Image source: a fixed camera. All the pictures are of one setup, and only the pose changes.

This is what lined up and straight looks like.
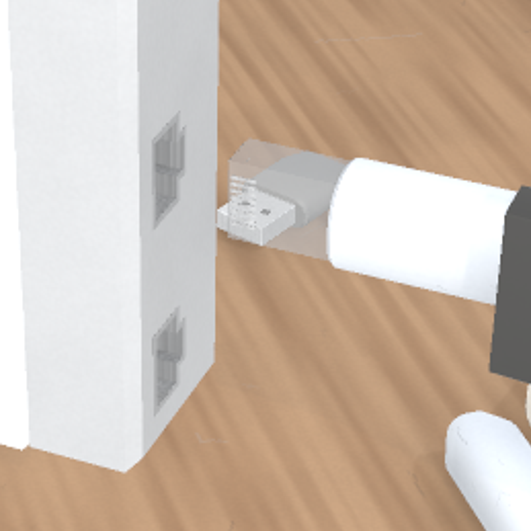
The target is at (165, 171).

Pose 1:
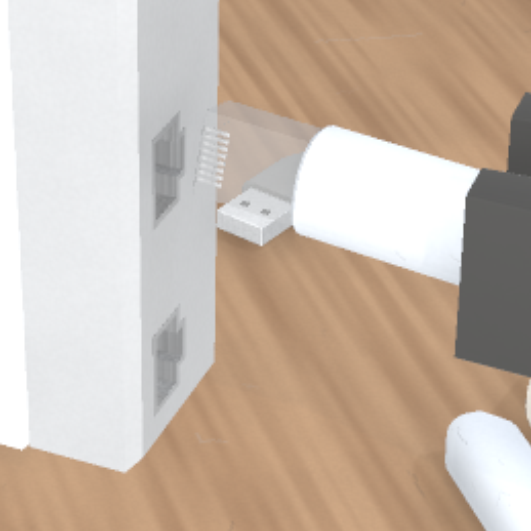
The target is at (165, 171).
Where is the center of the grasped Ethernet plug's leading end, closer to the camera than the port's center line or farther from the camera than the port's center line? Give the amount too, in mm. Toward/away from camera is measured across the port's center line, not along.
Closer, 1.7 mm

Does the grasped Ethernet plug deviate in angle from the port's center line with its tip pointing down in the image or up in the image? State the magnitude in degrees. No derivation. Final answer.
Up, 5°

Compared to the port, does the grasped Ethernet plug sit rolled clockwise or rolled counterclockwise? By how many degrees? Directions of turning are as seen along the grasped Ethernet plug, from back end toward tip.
Clockwise, 13°

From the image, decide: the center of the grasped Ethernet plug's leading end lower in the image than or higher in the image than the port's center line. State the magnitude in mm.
Higher, 4.5 mm

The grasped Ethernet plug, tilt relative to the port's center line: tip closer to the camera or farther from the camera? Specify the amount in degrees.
Farther, 2°

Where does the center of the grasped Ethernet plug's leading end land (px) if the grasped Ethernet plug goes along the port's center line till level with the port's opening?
(168, 137)

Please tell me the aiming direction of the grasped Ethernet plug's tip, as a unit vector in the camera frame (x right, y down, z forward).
[-0.90, -0.31, 0.31]

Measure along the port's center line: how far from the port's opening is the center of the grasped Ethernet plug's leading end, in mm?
5.9 mm

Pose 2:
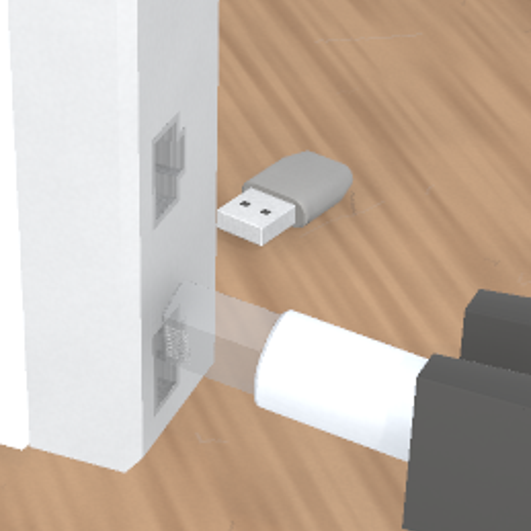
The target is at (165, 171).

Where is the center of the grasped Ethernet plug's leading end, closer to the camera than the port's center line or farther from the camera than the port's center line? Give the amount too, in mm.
Farther, 13.5 mm

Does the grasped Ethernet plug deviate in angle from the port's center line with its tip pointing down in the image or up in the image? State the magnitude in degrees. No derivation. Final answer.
Up, 6°

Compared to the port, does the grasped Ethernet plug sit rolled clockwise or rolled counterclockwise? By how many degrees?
Counterclockwise, 21°

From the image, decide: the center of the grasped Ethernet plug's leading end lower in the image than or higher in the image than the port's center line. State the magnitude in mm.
Lower, 19.6 mm

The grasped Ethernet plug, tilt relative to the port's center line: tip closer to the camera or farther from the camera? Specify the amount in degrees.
Closer, 4°

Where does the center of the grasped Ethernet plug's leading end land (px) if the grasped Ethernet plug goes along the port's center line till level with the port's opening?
(166, 319)

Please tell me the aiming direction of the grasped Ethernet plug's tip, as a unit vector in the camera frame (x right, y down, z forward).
[-0.92, -0.34, 0.20]

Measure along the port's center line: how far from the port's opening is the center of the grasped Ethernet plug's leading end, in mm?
1.0 mm
